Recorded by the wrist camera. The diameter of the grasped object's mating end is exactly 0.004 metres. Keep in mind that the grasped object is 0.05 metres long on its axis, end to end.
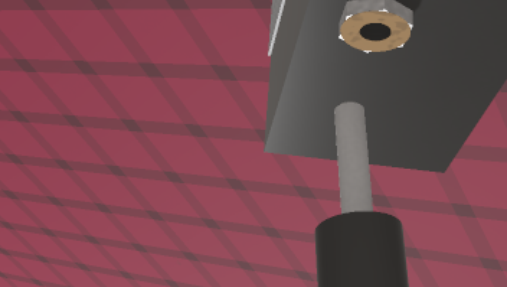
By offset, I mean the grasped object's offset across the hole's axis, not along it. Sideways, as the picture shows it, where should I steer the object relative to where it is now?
Further right
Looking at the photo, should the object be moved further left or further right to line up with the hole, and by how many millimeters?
Further right, 3.5 mm
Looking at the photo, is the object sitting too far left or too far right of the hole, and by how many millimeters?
Too far left, 3.5 mm
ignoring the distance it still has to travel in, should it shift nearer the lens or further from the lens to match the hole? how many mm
nearer the lens, 2.4 mm
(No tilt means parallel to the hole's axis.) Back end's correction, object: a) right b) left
b
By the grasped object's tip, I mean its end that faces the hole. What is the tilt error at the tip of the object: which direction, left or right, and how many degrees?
Left, 5°
